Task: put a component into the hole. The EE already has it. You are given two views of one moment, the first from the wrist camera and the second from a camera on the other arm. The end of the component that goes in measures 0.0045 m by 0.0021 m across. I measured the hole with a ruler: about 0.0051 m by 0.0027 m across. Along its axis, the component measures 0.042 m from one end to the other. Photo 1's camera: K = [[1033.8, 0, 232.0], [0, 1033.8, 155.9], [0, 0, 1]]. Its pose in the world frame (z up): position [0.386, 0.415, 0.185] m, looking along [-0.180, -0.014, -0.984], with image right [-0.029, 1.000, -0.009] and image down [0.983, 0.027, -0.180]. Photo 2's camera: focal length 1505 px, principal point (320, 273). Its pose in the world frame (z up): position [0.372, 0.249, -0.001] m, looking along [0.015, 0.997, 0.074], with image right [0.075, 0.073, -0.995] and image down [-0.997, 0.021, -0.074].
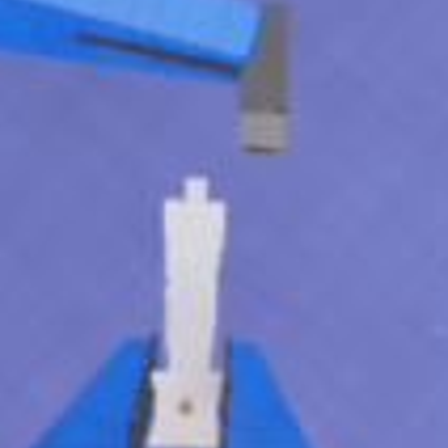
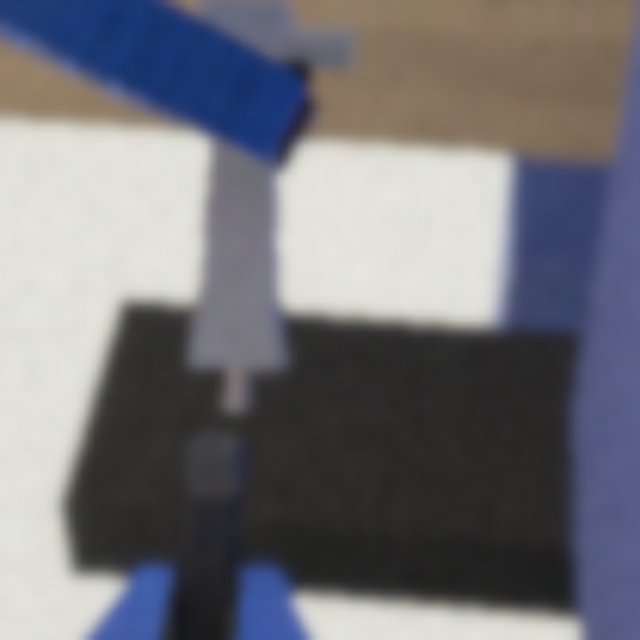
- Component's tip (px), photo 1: (196, 180)
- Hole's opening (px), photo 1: (262, 150)
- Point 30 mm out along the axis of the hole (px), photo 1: (257, 338)
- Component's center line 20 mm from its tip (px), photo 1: (191, 302)
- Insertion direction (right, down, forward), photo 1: [0.03, -0.97, 0.23]
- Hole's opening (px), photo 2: (215, 441)
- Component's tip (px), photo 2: (237, 409)
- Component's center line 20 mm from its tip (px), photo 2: (242, 217)
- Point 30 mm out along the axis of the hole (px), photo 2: (222, 171)
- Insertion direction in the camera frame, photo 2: [-0.02, 1.00, -0.02]
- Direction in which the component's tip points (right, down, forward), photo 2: [-0.02, 1.00, -0.02]
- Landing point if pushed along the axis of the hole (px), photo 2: (236, 452)
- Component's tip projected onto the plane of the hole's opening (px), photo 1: (197, 153)
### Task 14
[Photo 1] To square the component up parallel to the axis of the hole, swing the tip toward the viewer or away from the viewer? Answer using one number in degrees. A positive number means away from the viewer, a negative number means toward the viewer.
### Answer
0.0
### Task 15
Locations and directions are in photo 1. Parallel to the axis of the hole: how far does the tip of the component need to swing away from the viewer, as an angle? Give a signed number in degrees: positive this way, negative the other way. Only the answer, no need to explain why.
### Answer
0.0
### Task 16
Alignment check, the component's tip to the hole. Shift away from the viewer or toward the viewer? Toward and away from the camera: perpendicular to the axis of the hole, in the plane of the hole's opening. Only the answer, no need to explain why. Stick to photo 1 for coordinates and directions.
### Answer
Toward
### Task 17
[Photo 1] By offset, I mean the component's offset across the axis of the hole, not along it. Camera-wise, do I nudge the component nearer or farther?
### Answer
nearer
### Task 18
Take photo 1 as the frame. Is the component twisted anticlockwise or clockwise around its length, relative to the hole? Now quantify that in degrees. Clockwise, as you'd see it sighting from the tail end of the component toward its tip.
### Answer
Hard to tell from this view: probably between 31.0 degrees clockwise and 6.0 degrees anticlockwise. I'd look again from closer, or from another side.
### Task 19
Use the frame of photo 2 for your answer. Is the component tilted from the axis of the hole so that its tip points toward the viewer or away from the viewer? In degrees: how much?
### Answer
0.0 degrees
